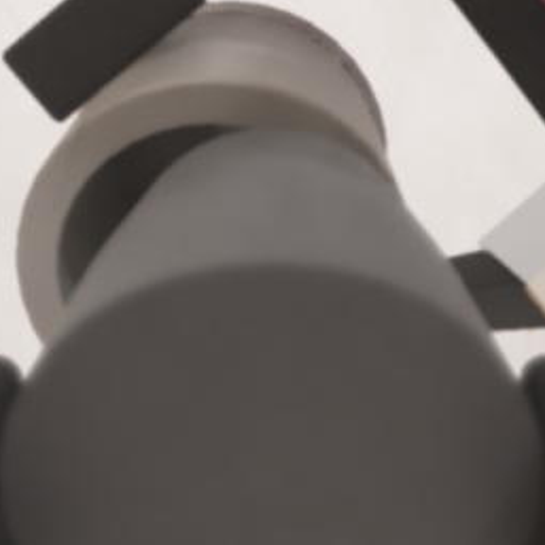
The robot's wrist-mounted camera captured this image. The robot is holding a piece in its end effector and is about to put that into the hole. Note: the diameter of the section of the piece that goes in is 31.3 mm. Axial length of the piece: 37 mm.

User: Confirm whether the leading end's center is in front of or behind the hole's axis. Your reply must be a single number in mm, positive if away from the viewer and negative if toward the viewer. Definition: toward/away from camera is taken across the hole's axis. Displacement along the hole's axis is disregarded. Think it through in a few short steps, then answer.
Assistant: Leading end at (271, 265), hole at (213, 276)
Gap along the axis ≈ 3.8 mm
Pushed straight in, it lands at (271, 250)
Its miss has a component of 30.2 px toward the viewer
Scale that way ≈ 9.25 px/mm
Offset = 30.2 / 9.25 = 3.3 mm
Answer: -3.3
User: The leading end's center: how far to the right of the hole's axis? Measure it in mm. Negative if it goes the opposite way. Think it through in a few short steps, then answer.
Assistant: Leading end at (271, 265), hole at (213, 276)
Gap along the axis ≈ 3.8 mm
Pushed straight in, it lands at (271, 250)
Its miss has a component of 55.3 px to the right
Scale that way ≈ 10.18 px/mm
Offset = 55.3 / 10.18 = 5.4 mm
Answer: 5.4
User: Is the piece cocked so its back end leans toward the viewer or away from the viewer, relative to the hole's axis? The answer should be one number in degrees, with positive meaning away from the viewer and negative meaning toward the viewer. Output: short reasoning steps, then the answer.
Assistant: Leading end at (271, 265)
30 mm back along its center line: (271, 443)
If it were straight, that would be at (271, 443)
The difference has a component of 0.0 px away from the viewer
At about 12.19 px/mm, that's 0.0 / 12.19 = 0.0 mm
Its back end leans asin(0.0 / 30) = 0° that way
Answer: 0
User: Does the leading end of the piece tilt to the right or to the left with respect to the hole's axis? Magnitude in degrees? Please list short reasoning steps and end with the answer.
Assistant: Leading end at (271, 265)
30 mm back along its center line: (271, 443)
If it were straight, that would be at (271, 443)
The difference has a component of 0.0 px to the right
At about 15.08 px/mm, that's 0.0 / 15.08 = 0.0 mm
Its back end leans asin(0.0 / 30) = 0° that way
Answer: 0°
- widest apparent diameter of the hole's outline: 316 px
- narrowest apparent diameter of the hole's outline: 285 px
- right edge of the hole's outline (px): (372, 286)
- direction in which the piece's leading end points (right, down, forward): [0.01, -0.19, 0.98]
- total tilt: 0°
